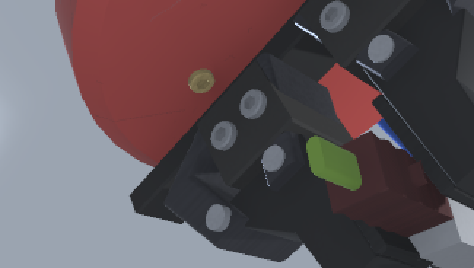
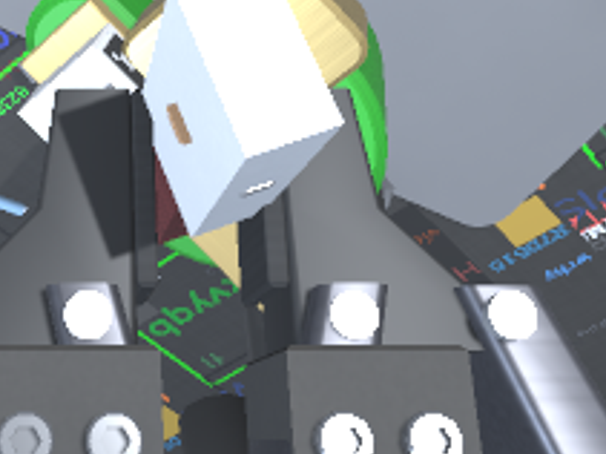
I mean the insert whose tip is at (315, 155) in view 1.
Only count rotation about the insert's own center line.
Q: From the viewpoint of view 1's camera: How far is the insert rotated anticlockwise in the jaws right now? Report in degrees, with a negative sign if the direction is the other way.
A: -20

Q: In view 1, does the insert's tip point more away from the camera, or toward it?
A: toward

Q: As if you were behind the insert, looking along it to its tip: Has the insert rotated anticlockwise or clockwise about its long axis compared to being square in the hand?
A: anticlockwise

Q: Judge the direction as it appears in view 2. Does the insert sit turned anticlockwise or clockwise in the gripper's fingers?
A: anticlockwise
